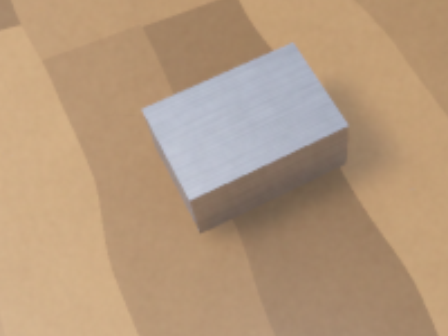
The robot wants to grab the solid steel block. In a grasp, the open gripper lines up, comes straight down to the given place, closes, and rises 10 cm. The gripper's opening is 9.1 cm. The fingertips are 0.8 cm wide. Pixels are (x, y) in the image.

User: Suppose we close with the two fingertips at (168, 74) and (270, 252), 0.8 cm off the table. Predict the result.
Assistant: It's held firmly, and lifts cleanly.
